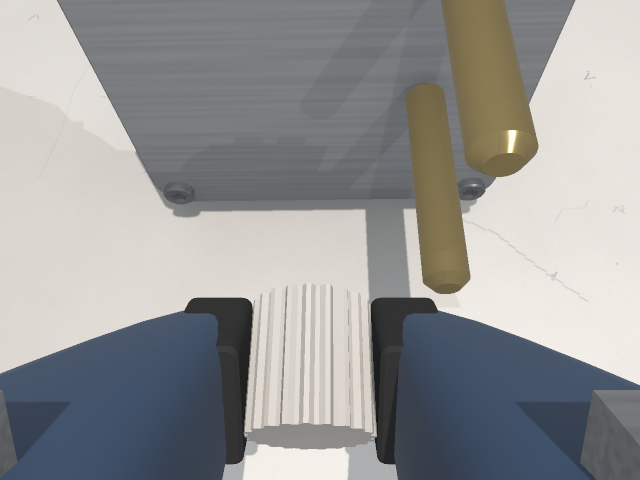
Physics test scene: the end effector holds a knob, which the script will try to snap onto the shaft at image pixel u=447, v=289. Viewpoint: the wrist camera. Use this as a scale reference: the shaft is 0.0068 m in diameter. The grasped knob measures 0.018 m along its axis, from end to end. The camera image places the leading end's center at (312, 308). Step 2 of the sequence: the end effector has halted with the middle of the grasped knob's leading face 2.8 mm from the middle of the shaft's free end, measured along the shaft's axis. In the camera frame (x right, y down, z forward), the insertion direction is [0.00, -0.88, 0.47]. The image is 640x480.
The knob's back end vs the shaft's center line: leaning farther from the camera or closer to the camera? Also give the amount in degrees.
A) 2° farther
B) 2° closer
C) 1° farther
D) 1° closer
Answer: B

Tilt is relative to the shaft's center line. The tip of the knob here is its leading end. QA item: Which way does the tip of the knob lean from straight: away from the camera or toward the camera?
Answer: The tip leans 2° away from the camera.
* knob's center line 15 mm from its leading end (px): (310, 417)
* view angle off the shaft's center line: 67°
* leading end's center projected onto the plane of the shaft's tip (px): (312, 290)
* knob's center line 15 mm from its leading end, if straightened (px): (310, 418)
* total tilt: 2°
